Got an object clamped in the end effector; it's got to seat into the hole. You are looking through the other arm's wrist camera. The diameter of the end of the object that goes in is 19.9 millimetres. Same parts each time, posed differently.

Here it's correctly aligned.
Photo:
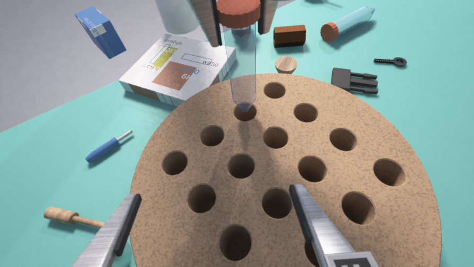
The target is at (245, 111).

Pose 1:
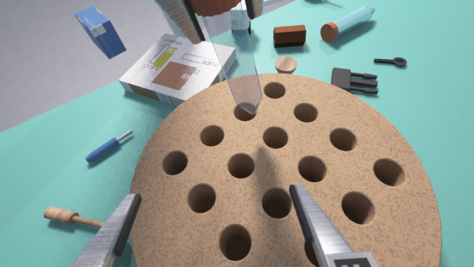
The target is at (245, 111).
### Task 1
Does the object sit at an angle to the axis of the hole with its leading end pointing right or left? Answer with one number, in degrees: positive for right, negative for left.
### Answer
10

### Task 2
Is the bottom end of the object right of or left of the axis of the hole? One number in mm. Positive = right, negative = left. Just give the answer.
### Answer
6
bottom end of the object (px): (253, 111)

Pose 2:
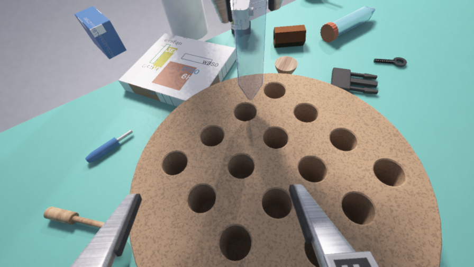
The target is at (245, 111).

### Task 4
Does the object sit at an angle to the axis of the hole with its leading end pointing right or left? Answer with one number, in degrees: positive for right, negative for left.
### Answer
-1

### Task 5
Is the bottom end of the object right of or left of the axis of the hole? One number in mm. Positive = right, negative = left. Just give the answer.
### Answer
5
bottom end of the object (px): (250, 98)

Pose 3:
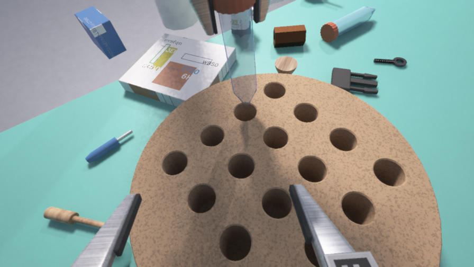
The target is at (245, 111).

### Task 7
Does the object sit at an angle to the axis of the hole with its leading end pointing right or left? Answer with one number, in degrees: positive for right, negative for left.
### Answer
3

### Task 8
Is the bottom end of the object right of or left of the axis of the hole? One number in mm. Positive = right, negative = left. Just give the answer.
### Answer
2
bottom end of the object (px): (246, 103)

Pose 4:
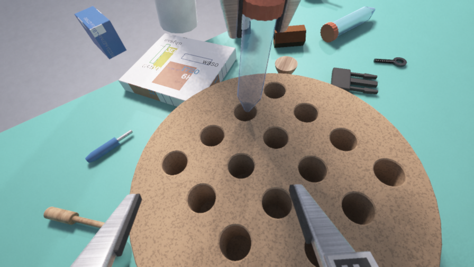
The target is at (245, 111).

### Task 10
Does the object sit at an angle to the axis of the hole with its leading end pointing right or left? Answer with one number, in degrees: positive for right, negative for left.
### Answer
-8

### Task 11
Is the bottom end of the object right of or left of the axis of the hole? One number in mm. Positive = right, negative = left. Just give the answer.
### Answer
2
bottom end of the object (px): (247, 109)

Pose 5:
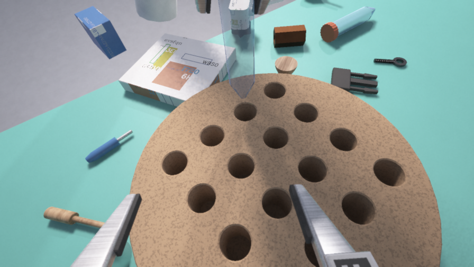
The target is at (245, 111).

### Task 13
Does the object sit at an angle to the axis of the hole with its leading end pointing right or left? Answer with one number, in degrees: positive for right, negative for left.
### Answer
0

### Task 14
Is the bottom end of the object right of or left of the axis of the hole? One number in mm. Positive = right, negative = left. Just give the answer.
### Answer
-1
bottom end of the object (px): (243, 96)

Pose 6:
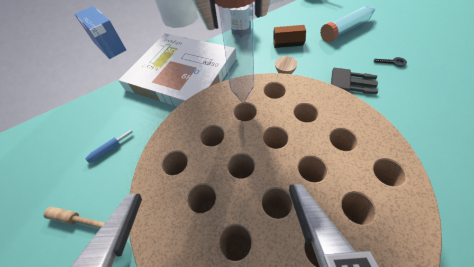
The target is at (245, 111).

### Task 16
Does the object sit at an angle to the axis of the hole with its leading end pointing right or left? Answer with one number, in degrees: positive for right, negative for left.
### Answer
0

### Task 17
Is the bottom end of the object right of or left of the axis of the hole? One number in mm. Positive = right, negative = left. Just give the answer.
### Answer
-1
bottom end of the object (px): (243, 99)

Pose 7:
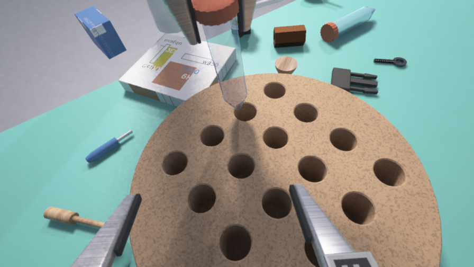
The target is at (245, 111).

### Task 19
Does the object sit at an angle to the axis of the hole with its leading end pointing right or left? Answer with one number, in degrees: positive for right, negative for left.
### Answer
4

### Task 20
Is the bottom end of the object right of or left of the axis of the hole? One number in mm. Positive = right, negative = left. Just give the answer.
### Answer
-6
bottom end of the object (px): (238, 108)
